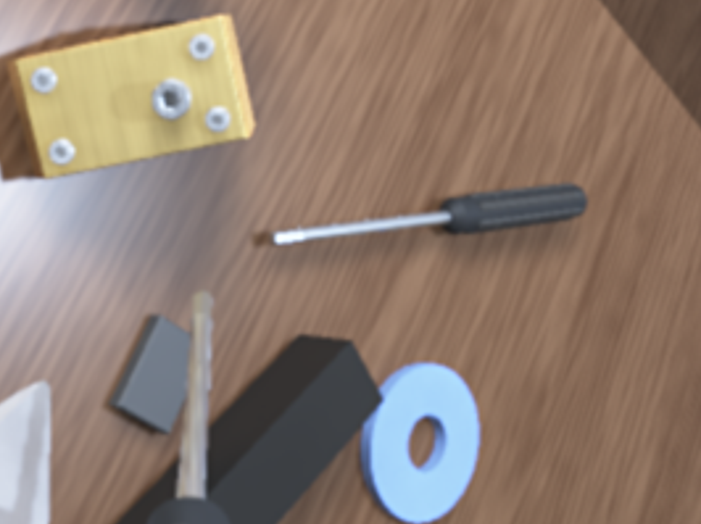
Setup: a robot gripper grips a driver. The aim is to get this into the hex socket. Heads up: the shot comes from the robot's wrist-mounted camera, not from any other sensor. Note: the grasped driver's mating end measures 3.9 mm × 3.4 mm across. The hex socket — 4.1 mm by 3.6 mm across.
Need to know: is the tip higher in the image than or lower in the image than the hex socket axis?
Lower
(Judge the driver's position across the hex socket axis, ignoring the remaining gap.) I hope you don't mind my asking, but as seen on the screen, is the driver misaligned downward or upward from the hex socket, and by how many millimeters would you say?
Downward, 36.6 mm
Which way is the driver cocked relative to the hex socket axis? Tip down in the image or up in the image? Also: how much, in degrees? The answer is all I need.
11.8 degrees up
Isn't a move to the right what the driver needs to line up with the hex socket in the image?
No
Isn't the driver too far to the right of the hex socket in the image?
Yes
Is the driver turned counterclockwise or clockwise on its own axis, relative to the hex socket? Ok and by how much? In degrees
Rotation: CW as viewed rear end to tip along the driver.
Hard to tell from this view: somewhere between 29.0 degrees clockwise and 7.0 degrees counterclockwise. I'd look again from closer, or from another side.
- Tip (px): [202, 298]
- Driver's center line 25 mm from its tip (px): [199, 360]
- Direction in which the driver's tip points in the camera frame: [-0.05, -0.37, 0.93]
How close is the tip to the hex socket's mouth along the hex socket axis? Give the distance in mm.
Can't tell exactly when looking along the axis: about 29 to 56 mm. A look from the side would settle it.
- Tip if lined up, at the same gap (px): [151, 113]
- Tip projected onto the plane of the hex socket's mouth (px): [214, 262]
